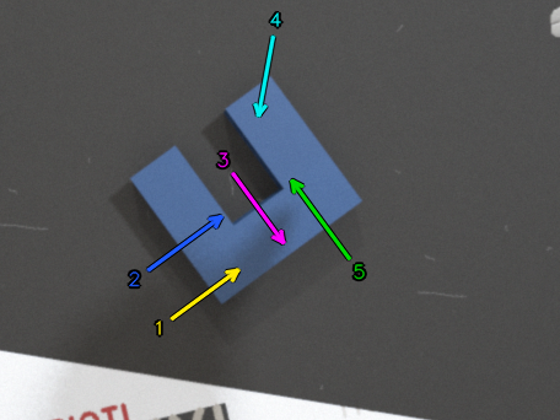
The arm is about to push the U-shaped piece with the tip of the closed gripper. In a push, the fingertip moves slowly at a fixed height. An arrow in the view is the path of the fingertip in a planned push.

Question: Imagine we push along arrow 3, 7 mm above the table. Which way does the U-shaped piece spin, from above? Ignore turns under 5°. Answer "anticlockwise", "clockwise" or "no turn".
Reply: no turn
